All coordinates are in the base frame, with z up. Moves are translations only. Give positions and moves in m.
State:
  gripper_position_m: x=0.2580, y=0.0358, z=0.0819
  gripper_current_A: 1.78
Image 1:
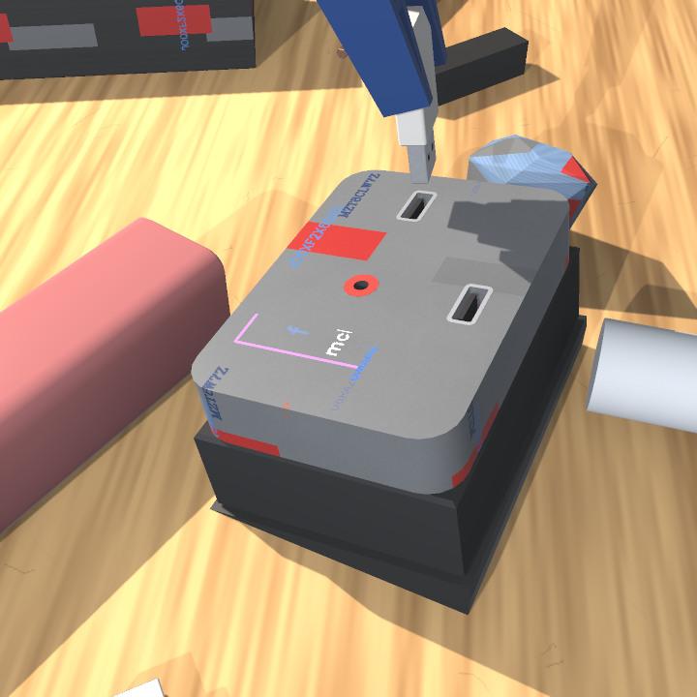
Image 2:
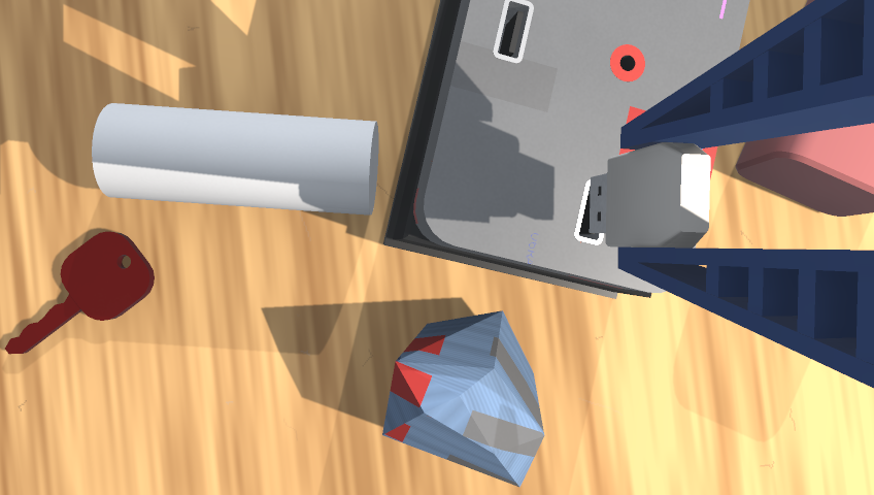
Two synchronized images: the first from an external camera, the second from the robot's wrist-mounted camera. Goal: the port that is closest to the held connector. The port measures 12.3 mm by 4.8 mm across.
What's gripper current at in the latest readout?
1.78 A
